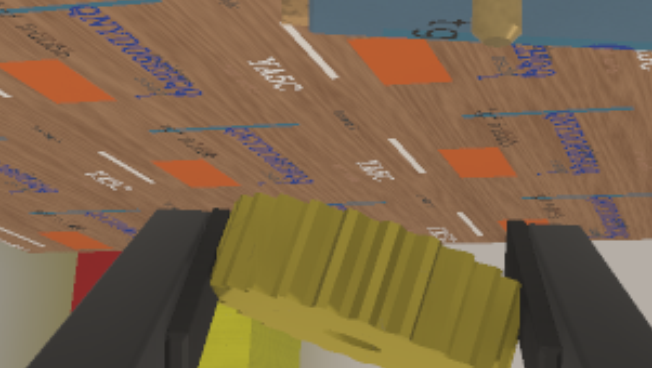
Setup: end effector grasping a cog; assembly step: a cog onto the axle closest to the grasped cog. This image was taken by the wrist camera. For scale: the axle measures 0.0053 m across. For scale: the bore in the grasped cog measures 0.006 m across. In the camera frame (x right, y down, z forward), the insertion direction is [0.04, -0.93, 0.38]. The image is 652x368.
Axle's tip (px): x=496, y=42
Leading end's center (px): x=380, y=252
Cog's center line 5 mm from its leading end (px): x=364, y=301
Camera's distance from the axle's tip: 13.5 cm
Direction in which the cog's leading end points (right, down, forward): [0.31, -0.88, 0.36]
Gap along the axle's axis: 22.4 mm
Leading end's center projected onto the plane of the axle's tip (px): x=388, y=38
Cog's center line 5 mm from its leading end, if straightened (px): x=379, y=304
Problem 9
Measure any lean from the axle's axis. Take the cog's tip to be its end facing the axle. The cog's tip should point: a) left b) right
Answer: a
